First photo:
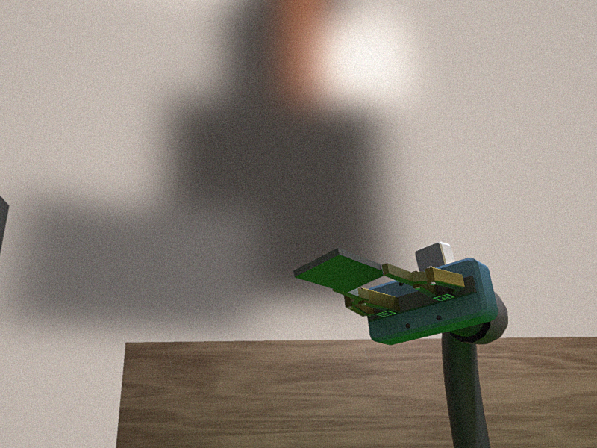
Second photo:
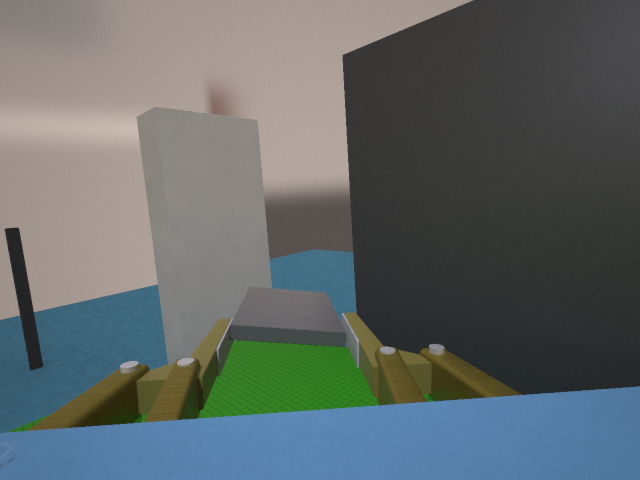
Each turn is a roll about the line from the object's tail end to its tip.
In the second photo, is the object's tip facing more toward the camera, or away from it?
away
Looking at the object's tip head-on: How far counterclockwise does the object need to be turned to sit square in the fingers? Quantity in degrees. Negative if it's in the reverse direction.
-7.0
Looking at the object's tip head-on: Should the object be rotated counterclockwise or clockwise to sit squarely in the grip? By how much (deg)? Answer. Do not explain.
clockwise, 7.0 degrees
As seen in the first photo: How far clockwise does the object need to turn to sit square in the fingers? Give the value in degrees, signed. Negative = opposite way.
7.0
